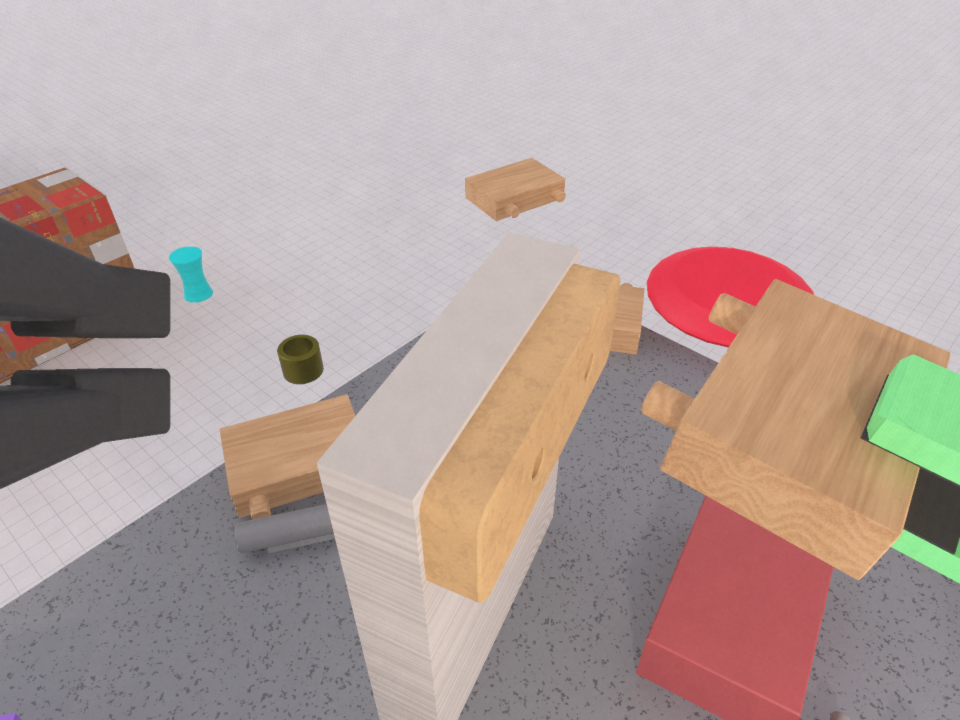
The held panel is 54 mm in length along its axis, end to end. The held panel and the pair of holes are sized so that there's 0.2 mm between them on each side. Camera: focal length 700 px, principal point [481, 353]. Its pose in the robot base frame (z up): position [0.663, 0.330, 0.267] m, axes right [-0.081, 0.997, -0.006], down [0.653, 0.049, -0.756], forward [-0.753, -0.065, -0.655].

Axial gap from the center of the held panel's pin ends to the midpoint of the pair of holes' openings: 27.5 mm

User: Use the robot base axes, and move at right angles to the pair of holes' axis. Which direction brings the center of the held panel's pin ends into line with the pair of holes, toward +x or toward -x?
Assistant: +x
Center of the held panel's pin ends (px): [684, 347]

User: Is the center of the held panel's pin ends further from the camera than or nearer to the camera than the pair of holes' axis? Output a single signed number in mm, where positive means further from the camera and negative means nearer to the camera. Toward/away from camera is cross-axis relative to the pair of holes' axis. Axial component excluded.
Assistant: -19.3
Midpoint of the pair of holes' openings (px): [566, 412]

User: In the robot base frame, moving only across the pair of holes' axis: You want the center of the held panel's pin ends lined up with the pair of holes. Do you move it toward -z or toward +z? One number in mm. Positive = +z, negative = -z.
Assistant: -31.7
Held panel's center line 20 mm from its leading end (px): [762, 385]
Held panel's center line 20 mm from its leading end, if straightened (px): [768, 370]

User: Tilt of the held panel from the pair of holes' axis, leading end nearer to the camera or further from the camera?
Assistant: Further

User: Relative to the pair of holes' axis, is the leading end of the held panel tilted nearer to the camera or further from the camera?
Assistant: Further

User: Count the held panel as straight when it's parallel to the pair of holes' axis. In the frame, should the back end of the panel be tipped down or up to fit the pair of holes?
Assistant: up

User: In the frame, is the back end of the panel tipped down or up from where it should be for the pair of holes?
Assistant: down
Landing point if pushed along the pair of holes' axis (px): [578, 319]
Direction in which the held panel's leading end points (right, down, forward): [-0.82, -0.45, 0.36]

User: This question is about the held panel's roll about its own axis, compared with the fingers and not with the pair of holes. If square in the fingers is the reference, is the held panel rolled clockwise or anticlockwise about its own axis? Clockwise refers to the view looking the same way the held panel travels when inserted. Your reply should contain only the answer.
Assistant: Clockwise

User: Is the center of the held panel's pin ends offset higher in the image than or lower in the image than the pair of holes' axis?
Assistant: Higher

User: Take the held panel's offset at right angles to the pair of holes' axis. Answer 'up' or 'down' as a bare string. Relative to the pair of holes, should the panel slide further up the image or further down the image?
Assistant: down
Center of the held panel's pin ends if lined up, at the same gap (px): [660, 442]

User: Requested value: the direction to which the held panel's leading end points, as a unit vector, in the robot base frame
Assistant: [-0.50, -0.86, 0.11]
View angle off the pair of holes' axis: 79°
